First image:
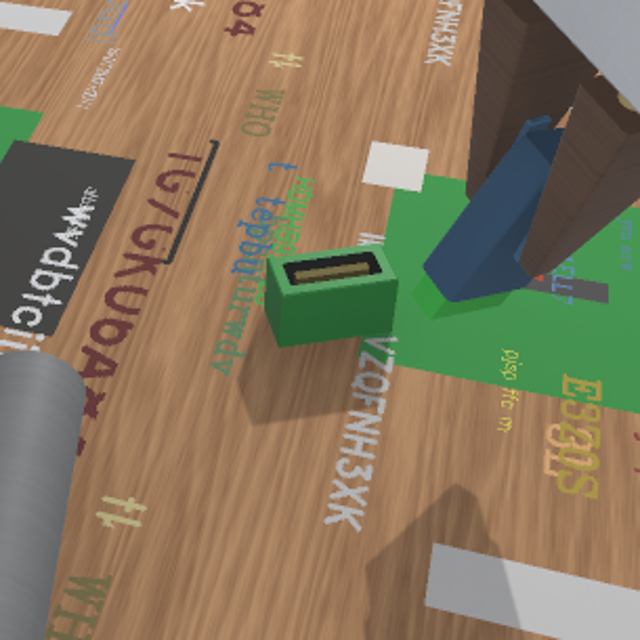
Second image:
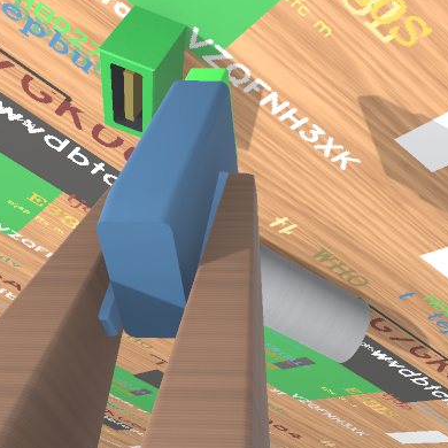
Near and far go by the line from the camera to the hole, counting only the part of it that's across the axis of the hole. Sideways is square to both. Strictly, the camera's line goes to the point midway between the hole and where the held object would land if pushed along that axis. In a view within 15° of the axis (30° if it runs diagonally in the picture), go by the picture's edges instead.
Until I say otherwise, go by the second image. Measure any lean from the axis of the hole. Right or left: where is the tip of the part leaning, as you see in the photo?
left

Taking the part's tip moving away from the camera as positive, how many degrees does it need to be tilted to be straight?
-21°

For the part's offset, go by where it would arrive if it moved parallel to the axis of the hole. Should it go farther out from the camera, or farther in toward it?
Farther out from the camera, 26 mm.

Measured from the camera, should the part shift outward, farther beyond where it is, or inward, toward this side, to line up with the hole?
Outward

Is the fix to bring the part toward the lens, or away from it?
Away from the lens, 26 mm.

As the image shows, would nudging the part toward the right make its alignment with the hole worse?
Yes

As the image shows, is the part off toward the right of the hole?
Yes

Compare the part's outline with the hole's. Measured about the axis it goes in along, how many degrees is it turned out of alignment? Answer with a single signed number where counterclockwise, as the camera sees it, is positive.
+18 degrees

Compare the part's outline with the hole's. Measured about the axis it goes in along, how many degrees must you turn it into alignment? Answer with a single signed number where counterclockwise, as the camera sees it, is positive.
-18 degrees

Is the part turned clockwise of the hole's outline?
No.
